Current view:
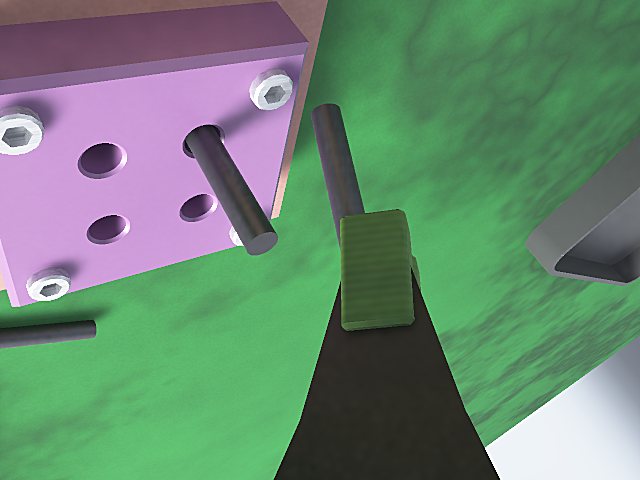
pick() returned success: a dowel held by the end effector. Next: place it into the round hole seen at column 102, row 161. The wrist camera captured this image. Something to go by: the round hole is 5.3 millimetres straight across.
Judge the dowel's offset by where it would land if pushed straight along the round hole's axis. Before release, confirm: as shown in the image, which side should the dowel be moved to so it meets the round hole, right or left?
Left

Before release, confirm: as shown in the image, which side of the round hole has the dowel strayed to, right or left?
Right

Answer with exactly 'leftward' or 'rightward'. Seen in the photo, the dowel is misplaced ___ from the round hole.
rightward

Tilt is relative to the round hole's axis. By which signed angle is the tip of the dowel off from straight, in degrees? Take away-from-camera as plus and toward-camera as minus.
-8°

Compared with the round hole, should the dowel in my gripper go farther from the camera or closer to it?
It should go closer to the camera.

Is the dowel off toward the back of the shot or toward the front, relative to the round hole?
Toward the back

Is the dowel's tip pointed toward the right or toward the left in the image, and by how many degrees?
Toward the right, 19°

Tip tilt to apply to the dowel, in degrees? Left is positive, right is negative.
+19°

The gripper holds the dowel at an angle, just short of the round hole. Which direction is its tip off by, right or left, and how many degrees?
Right, 19 degrees
